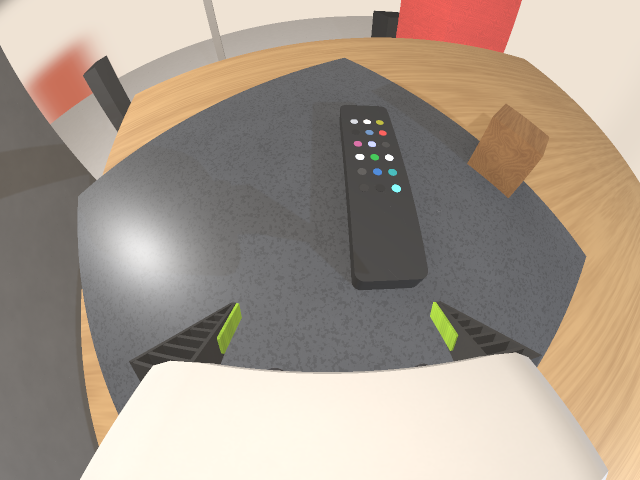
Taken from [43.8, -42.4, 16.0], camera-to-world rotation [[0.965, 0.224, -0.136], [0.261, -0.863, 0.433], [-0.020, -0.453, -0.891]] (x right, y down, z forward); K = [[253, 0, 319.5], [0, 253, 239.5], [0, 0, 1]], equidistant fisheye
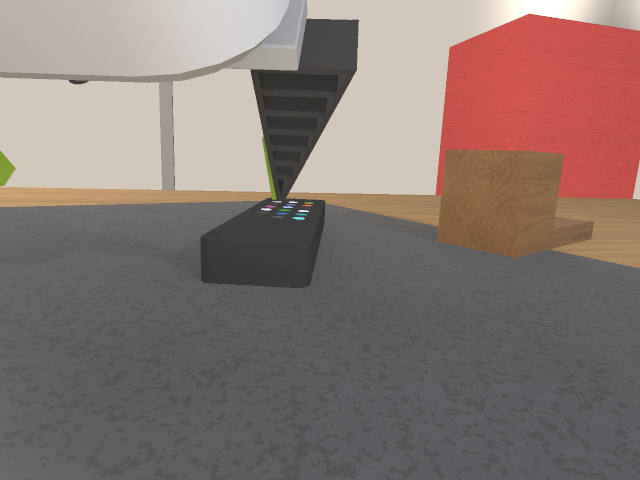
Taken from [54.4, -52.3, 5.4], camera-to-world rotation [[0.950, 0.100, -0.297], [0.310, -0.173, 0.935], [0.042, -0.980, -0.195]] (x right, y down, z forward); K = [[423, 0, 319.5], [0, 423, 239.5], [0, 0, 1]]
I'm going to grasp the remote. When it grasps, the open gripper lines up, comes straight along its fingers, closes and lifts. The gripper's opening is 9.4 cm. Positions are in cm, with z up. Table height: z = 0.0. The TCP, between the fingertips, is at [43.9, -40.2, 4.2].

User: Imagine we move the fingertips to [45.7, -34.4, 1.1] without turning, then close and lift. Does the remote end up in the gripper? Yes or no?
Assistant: Yes

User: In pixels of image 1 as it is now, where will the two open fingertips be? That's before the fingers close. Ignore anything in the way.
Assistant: [312, 244] and [445, 244]

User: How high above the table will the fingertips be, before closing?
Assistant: 1.1 cm
